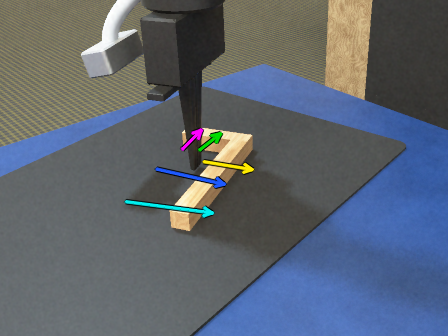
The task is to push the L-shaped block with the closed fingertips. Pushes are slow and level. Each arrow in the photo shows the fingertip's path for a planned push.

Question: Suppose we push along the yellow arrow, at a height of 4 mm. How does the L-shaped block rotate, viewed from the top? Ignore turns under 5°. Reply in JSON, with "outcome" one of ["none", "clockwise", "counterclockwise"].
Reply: {"outcome": "clockwise"}
